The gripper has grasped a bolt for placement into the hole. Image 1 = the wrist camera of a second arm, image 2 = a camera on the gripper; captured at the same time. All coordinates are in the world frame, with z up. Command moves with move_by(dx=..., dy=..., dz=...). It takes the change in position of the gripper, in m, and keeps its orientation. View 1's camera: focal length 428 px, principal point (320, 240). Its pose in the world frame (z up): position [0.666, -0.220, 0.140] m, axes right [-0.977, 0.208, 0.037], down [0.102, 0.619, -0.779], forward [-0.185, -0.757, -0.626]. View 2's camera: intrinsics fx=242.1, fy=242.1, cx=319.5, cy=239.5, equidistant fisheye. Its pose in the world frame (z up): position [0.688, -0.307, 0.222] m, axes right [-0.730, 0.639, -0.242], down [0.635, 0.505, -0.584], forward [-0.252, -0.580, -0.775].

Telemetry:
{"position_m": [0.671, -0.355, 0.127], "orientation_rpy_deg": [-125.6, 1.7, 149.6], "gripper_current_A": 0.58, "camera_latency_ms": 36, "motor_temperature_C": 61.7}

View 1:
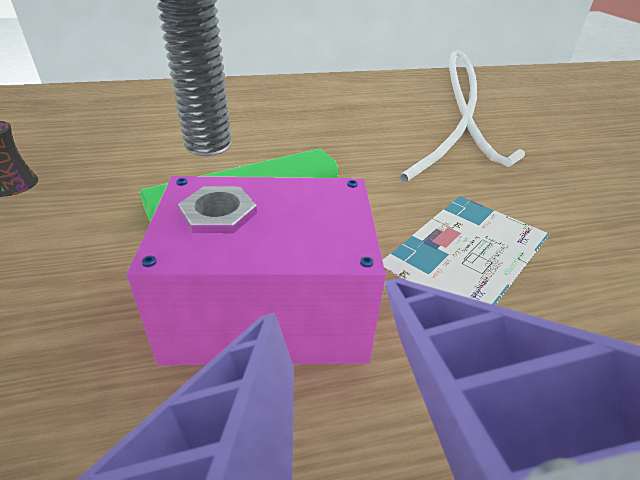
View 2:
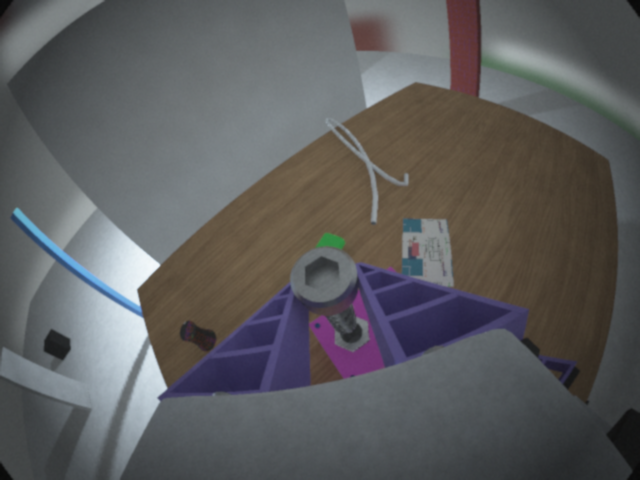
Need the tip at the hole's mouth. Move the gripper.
move_by(dx=0.000, dy=0.002, dz=-0.023)
